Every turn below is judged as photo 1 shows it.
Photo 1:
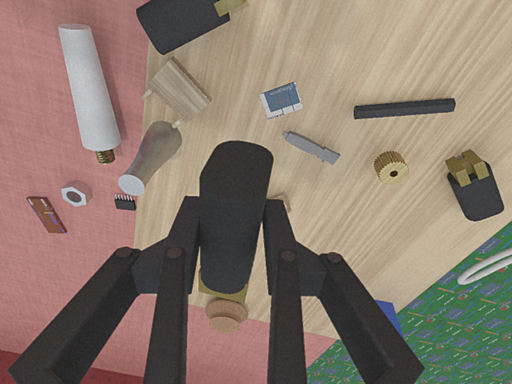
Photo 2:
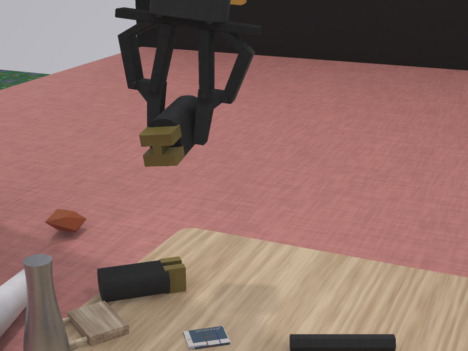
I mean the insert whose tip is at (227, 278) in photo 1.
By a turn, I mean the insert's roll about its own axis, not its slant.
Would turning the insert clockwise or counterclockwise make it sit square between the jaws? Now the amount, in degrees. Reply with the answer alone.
counterclockwise, 13 degrees
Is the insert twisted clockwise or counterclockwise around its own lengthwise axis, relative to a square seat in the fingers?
clockwise
